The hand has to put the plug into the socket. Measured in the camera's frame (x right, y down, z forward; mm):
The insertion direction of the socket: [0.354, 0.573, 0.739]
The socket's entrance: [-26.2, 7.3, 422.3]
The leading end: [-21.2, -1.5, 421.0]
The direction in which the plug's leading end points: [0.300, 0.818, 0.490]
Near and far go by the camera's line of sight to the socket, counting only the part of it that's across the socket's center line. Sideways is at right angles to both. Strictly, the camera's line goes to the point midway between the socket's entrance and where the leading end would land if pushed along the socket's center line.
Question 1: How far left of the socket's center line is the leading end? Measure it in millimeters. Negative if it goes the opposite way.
-9

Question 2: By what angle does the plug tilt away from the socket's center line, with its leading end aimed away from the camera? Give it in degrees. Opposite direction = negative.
-17

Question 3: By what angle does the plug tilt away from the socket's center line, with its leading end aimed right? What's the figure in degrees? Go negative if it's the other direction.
-11

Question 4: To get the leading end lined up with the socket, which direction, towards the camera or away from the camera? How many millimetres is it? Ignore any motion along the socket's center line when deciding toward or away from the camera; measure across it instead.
Towards, 2 mm
